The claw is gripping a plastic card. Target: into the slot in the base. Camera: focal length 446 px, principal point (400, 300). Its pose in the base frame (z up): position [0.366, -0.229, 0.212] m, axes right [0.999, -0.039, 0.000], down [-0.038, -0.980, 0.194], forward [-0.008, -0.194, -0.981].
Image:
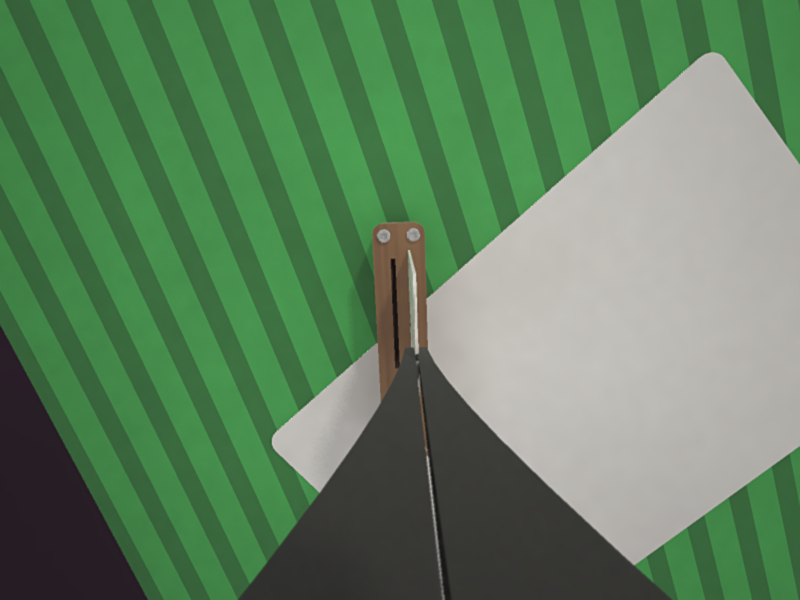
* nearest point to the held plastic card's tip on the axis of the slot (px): (395, 315)
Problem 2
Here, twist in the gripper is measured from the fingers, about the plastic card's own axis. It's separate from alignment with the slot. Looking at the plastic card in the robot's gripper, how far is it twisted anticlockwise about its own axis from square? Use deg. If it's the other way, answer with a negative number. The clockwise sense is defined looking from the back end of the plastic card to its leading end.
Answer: 0
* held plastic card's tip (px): (410, 304)
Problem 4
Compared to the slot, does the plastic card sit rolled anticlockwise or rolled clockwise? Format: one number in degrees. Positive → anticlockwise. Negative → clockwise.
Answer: 0
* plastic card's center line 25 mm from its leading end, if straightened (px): (412, 316)
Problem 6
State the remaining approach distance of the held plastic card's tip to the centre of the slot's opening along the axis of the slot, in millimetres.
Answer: Hard to tell from nearly end-on: roughly 0 to 4 mm. A side view would help.
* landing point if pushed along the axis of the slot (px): (410, 304)
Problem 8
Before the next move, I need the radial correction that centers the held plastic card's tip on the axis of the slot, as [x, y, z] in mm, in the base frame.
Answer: [-7.7, -4.8, 0.0]
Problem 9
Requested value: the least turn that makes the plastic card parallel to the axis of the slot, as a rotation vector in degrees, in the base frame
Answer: [0, 0, 0]
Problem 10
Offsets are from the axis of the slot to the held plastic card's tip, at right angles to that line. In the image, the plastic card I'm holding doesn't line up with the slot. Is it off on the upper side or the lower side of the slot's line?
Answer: upper
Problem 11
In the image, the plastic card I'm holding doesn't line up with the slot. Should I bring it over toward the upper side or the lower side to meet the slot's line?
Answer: lower
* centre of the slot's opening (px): (395, 314)
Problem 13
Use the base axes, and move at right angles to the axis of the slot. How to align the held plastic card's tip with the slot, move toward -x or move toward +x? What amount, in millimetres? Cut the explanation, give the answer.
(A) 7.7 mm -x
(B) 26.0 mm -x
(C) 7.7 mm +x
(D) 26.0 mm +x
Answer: A
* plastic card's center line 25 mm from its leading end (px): (412, 316)
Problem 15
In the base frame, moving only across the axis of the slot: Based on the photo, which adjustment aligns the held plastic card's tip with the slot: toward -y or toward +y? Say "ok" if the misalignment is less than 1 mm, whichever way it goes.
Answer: -y
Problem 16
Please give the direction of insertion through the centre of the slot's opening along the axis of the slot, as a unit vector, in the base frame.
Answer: [0.00, 0.00, -1.00]
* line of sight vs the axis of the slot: 13°
